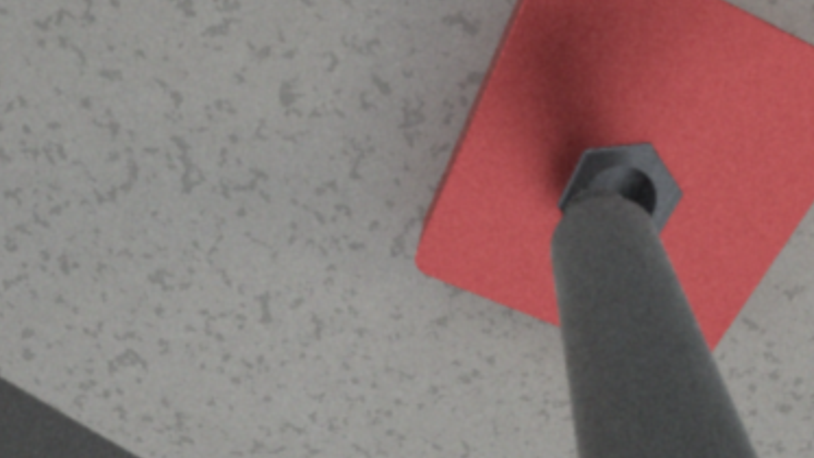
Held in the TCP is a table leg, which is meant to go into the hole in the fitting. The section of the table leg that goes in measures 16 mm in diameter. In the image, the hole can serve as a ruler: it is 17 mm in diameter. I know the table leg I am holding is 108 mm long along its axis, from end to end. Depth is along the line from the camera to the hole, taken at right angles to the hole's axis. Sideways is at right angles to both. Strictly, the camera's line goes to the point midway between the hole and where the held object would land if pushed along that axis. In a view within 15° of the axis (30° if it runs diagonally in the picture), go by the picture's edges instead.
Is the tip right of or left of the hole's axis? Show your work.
Tip at [595, 219], hole at [620, 201]
Gap along the axis ≈ 6.0 mm
Pushed straight in, it lands at [593, 209]
Its miss has a component of 28.6 px left
Scale that way ≈ 4.37 px/mm
Offset = 28.6 / 4.37 = 6.5 mm
So: Left
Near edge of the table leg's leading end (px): [586, 190]
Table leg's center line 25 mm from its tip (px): [609, 266]
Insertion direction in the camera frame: [0.00, -0.49, 0.87]
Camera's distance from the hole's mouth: 18.7 cm
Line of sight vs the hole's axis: 22 degrees
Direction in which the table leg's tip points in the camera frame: [0.00, -0.49, 0.87]
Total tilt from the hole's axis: 0 degrees
